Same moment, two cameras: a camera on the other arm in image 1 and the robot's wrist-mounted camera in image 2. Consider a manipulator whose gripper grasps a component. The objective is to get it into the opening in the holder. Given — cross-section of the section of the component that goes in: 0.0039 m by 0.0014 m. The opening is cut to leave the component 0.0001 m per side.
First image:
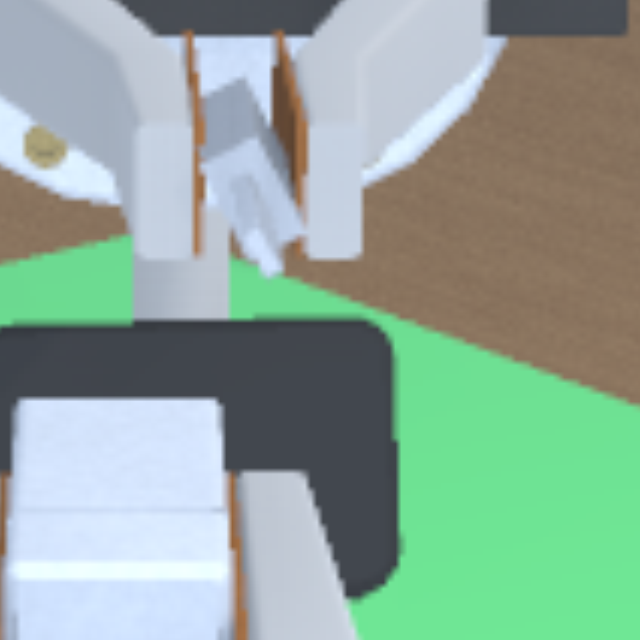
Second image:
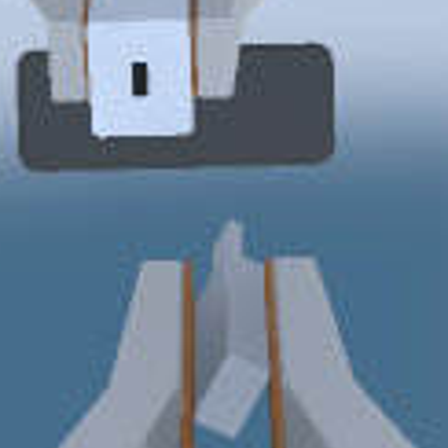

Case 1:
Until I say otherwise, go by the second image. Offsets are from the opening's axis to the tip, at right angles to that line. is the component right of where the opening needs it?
yes

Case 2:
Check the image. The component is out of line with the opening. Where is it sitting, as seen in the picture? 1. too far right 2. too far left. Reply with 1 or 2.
1

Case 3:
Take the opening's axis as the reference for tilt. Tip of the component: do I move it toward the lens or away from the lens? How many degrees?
Toward the lens, 4°

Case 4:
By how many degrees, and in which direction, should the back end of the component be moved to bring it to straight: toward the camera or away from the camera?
4°, away from the camera

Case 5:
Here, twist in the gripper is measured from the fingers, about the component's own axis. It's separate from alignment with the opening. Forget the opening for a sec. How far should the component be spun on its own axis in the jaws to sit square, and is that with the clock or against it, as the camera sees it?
28 degrees against the clock

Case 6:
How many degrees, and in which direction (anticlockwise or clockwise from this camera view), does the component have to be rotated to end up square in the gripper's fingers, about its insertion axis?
28°, anticlockwise

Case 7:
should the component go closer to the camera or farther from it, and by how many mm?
closer to the camera, 5 mm

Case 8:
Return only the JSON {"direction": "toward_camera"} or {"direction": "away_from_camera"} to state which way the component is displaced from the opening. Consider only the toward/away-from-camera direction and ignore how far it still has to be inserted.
{"direction": "away_from_camera"}

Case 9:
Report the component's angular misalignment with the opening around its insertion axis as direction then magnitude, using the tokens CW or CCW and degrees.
CW 28

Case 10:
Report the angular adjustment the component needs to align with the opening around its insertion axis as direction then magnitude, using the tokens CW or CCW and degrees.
CCW 28

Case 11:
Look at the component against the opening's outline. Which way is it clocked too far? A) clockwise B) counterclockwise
A
